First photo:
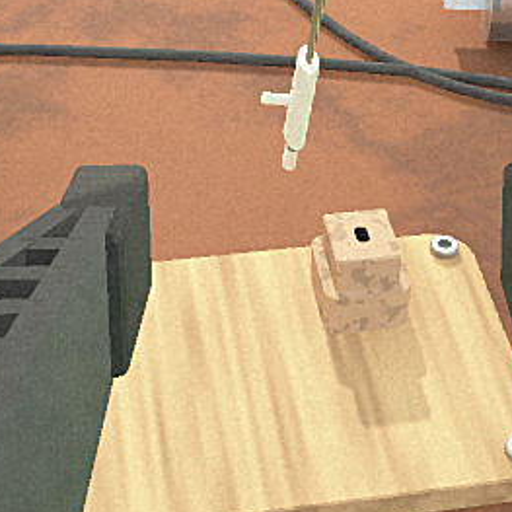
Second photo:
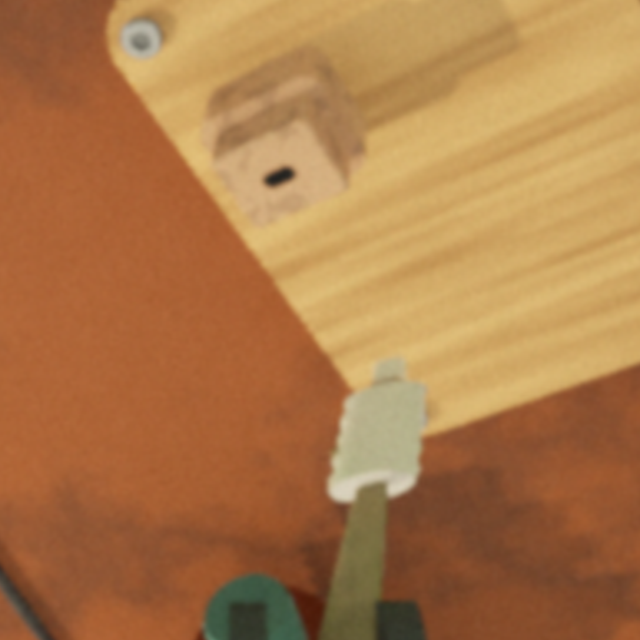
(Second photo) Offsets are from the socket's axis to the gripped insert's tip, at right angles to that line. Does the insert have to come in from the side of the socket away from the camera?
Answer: Yes
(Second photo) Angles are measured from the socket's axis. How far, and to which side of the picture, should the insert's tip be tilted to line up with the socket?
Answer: 6° to the left
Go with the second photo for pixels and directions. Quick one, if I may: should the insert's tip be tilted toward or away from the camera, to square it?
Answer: Toward
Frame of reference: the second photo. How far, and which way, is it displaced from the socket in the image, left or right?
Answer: 14 mm right
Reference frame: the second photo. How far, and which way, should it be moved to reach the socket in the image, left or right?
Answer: 14 mm left
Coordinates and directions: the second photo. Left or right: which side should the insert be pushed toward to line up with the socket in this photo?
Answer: left
